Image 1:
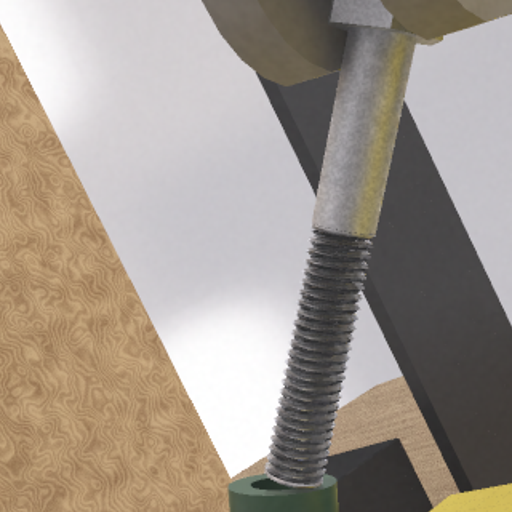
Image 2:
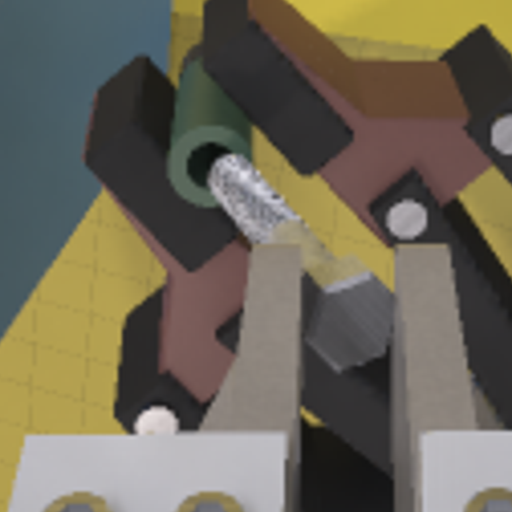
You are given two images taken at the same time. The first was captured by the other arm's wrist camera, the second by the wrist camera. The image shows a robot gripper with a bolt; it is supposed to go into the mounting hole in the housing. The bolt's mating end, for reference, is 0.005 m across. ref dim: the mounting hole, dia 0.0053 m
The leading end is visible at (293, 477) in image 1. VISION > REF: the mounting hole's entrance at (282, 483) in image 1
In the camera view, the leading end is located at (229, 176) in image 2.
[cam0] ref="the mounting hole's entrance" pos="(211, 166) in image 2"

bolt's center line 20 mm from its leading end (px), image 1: (342, 231)
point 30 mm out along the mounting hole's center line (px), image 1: (257, 111)
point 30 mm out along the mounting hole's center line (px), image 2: (203, 293)
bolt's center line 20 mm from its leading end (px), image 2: (288, 244)
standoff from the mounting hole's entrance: 1 mm
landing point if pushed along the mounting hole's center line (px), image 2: (229, 173)
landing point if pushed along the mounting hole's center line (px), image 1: (293, 487)
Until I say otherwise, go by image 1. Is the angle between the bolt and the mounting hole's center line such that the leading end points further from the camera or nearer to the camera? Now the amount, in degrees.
9° further
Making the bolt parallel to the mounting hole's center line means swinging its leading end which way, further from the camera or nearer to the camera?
nearer
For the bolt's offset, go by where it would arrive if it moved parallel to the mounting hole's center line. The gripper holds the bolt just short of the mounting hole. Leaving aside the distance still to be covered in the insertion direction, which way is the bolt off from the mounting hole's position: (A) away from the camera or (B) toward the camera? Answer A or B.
B
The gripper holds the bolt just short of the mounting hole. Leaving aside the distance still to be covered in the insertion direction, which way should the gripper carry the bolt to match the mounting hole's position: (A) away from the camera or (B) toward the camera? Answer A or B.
A
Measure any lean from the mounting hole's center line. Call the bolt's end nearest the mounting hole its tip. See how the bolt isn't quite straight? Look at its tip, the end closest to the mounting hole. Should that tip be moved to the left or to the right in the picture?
Right
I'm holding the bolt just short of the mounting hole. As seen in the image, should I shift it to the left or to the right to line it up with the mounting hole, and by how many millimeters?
To the left, 1 mm
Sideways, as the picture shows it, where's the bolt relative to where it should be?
Too far right
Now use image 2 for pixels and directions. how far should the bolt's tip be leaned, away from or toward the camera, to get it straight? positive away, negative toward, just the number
-3°
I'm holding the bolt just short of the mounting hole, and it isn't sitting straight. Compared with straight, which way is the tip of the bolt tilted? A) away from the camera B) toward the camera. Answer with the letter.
A
